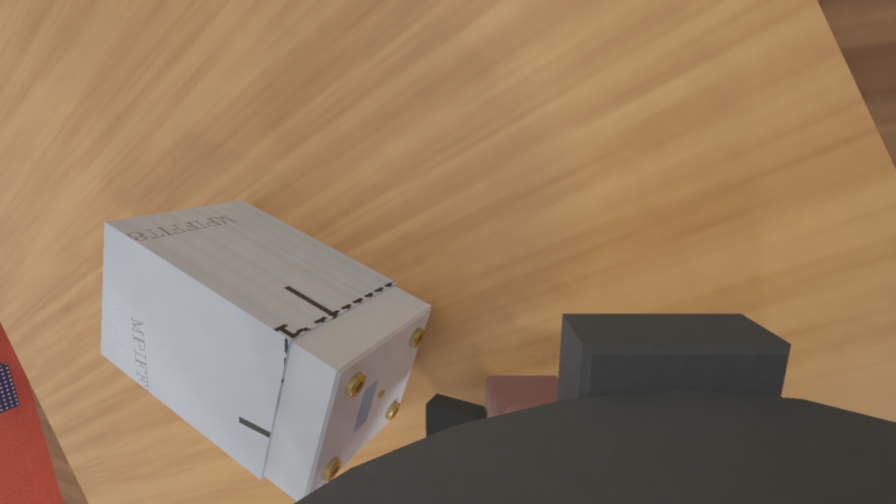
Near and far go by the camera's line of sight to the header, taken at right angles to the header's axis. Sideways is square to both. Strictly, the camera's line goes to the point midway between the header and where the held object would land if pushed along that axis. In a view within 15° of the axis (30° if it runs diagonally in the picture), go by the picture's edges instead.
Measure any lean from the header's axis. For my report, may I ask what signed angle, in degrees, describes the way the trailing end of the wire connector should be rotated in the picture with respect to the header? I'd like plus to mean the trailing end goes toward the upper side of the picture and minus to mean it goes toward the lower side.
-13°
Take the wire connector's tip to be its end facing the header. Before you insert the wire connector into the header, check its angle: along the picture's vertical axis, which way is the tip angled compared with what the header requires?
Down
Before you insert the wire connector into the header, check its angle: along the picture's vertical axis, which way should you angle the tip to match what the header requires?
Up
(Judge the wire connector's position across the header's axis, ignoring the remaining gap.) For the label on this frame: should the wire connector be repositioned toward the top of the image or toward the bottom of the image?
Bottom
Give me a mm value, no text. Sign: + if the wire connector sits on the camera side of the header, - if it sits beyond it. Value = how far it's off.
-5.2
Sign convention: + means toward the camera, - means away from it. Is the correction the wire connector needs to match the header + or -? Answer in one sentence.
The correction is +.
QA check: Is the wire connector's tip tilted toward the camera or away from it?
The tip is tilted 14° away from the camera.
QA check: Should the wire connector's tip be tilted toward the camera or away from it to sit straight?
The tip should be tilted 14° toward the camera.
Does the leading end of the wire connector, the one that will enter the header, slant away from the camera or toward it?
away
